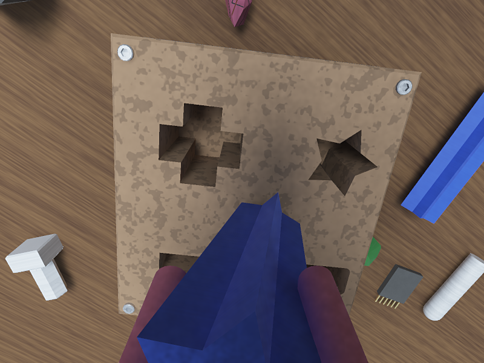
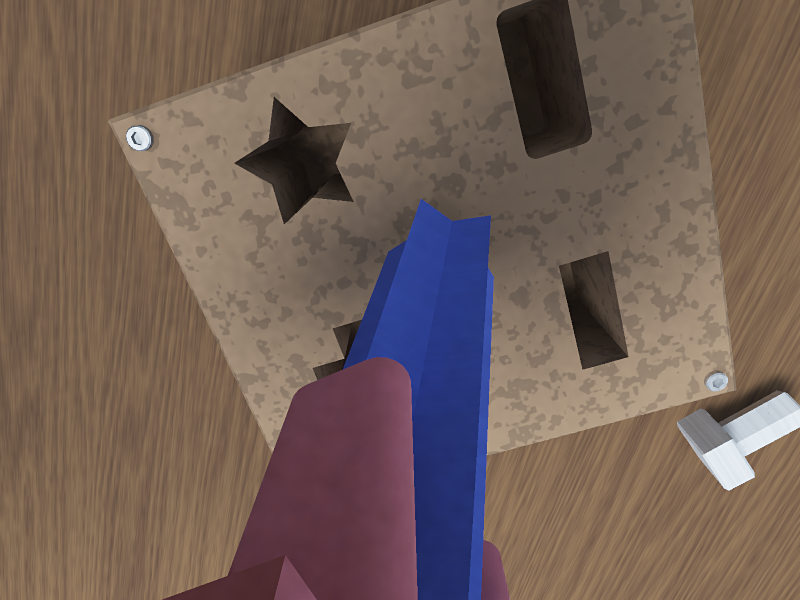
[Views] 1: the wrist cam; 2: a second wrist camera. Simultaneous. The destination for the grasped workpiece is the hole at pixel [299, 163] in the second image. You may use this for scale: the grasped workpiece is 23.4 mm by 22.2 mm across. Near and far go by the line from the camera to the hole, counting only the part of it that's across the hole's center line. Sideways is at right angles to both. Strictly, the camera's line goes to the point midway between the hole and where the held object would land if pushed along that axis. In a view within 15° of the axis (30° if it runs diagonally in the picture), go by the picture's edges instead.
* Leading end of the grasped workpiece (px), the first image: (267, 221)
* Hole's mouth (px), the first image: (341, 162)
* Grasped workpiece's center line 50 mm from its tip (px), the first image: (253, 275)
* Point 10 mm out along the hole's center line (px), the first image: (349, 171)
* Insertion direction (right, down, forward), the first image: [0.00, -0.35, 0.94]
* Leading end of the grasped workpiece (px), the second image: (444, 249)
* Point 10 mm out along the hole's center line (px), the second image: (290, 169)
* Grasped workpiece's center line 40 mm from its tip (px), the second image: (418, 375)
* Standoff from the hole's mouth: 8 mm
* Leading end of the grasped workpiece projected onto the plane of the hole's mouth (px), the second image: (442, 240)
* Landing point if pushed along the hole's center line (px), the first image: (265, 213)
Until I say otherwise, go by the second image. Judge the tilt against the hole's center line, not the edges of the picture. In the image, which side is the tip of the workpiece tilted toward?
Right
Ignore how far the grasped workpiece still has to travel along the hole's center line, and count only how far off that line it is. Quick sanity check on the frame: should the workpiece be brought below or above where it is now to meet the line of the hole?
Above
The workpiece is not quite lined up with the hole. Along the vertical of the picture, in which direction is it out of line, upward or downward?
Downward
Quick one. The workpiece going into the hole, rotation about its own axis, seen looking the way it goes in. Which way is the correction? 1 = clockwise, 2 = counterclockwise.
1
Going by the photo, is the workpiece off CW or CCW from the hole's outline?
It's off 7° CCW.
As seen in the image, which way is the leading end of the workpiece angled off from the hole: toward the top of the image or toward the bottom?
top
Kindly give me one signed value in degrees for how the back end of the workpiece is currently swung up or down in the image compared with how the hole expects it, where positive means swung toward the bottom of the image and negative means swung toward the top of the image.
+13°
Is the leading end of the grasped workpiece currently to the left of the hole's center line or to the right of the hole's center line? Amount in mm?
Right, 31 mm
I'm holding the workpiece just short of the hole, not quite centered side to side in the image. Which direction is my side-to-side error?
Rightward.
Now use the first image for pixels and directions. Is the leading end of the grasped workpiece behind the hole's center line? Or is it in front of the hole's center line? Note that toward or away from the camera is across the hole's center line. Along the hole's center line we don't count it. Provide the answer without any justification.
Behind
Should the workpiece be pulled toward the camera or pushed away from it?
pulled
